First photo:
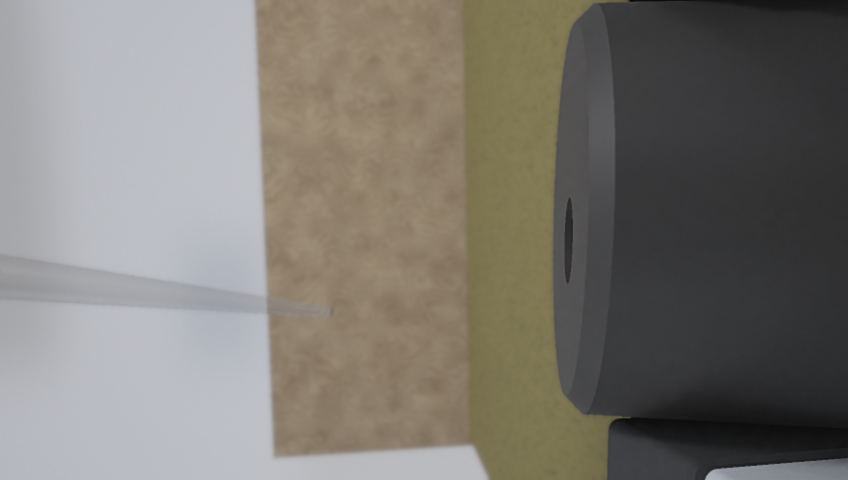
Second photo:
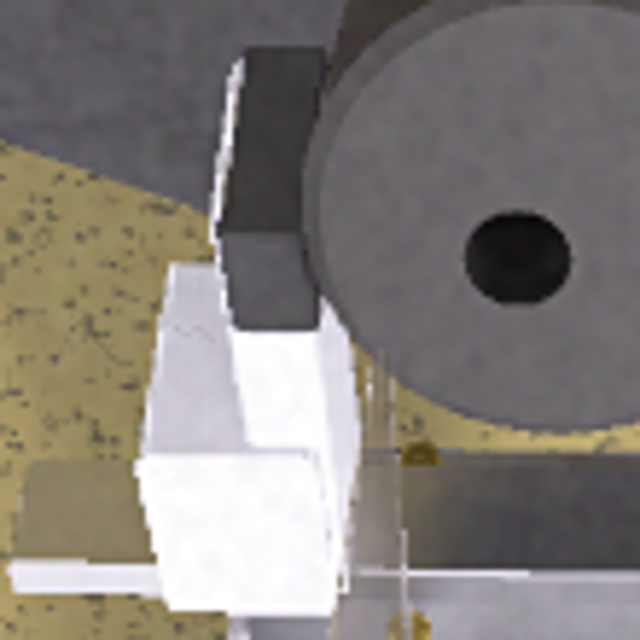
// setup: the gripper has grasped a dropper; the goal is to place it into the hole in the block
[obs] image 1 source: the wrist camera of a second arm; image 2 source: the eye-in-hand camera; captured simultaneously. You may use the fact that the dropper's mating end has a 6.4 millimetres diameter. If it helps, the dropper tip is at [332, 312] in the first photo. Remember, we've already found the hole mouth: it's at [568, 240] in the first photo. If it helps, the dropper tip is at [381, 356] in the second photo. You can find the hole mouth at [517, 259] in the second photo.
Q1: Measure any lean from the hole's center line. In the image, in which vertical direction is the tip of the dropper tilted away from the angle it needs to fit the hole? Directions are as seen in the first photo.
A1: Down
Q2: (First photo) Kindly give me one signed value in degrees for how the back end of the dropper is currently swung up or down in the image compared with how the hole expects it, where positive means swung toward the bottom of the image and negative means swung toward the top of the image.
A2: -4°
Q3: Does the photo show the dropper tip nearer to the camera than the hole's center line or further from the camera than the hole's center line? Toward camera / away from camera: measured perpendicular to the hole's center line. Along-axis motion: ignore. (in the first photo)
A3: further
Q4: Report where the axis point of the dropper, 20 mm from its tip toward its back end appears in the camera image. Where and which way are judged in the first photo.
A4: [181, 296]
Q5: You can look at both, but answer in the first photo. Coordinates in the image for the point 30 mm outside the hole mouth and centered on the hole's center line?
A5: [302, 234]
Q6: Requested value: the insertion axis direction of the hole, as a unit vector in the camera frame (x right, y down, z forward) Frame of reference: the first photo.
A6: [0.99, 0.02, -0.12]
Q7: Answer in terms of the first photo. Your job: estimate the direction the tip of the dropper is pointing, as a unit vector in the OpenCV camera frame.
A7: [0.98, 0.09, -0.15]
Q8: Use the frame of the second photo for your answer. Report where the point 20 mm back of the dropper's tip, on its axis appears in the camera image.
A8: [375, 491]
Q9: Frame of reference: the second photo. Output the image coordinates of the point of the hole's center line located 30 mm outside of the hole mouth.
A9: [505, 438]
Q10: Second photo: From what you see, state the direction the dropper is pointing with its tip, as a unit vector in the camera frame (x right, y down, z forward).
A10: [0.03, -0.40, 0.92]
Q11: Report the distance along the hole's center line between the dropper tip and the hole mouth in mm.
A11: 28 mm
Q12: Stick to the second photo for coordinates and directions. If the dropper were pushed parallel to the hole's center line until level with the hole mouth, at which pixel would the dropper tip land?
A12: [406, 198]
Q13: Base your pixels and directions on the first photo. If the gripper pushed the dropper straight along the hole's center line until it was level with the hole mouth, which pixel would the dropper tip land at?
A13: [561, 320]
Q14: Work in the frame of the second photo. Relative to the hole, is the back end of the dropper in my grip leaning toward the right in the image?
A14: Yes
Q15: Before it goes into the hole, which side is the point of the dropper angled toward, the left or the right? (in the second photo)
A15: It's angled toward the left.
